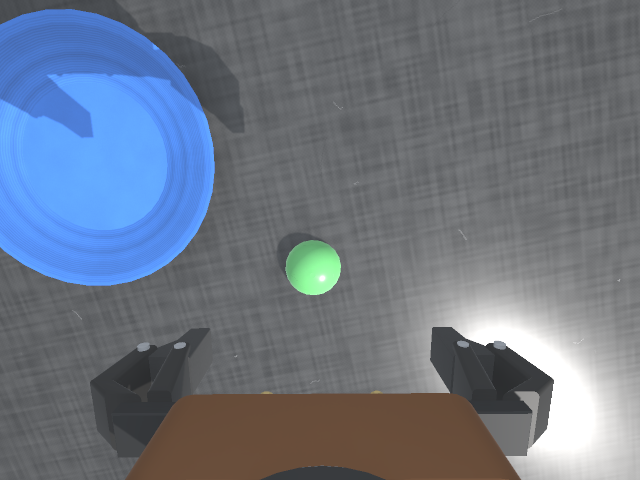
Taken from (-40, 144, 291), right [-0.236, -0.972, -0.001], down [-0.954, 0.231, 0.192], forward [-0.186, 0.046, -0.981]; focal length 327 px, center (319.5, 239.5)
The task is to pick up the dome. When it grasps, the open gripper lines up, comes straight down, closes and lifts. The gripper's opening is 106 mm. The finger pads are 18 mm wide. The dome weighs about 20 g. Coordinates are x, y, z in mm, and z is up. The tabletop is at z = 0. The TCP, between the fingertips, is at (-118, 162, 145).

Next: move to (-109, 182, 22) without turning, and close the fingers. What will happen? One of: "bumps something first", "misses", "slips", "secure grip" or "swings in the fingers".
slips

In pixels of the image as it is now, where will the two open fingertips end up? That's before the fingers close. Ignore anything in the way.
(233, 268) and (358, 267)

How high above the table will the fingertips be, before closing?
22 mm
